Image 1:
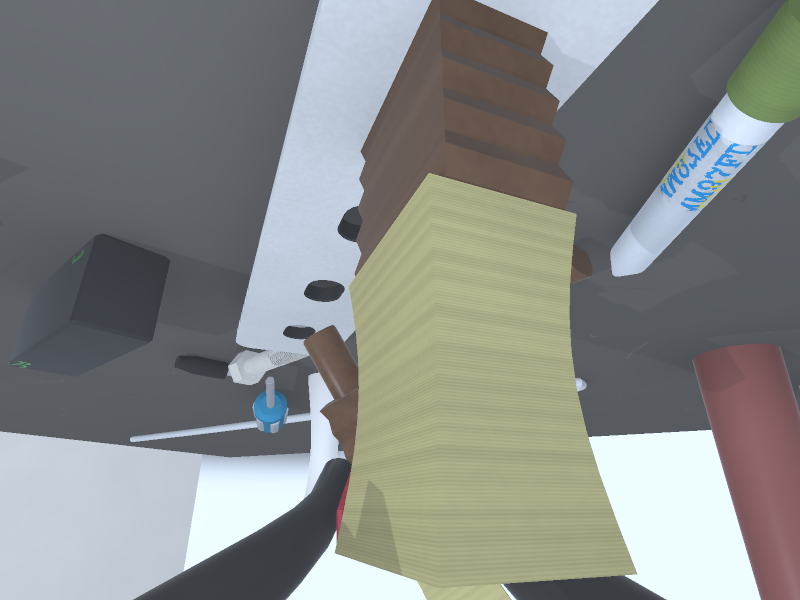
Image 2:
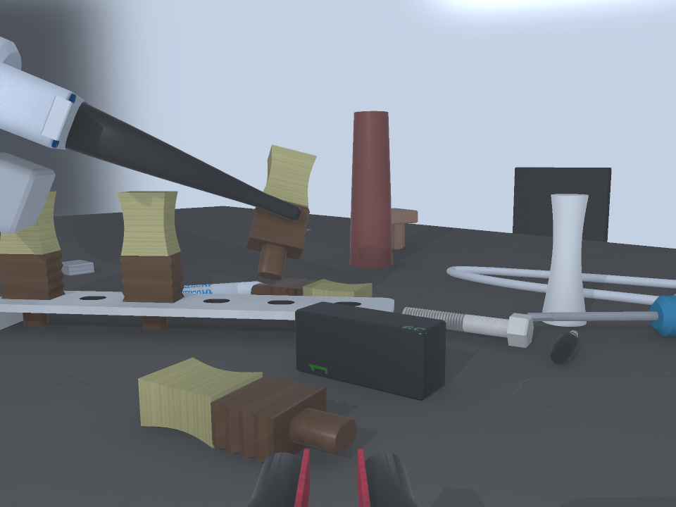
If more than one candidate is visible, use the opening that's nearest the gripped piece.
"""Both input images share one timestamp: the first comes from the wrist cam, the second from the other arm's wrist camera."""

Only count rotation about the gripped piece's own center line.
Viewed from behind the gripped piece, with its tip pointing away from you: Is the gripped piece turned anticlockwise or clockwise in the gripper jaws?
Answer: Clockwise
